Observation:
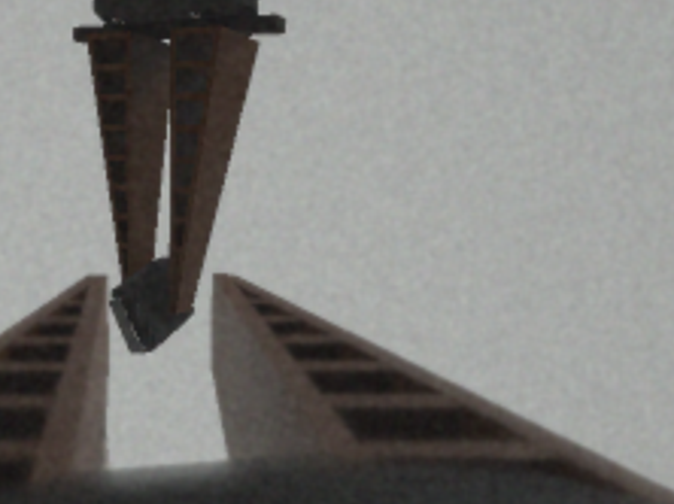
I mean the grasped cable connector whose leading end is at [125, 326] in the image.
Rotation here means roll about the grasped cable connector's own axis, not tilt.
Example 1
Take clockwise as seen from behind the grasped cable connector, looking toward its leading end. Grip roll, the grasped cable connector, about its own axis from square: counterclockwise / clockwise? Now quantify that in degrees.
Clockwise, 20 degrees
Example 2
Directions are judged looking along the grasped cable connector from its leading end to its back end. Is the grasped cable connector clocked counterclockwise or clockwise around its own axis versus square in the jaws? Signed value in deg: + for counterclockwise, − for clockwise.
20
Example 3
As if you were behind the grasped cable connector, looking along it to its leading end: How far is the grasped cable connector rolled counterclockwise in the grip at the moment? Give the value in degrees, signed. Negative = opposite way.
-20
